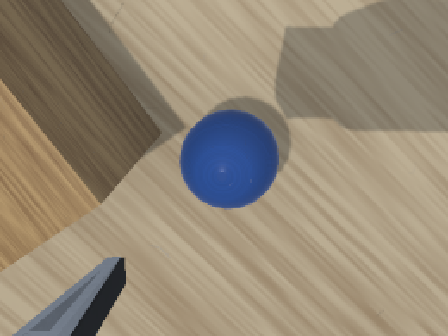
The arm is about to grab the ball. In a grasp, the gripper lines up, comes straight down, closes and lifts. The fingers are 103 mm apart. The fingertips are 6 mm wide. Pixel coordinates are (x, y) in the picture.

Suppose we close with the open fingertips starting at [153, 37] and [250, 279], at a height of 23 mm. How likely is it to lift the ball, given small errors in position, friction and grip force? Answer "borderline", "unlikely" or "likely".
borderline
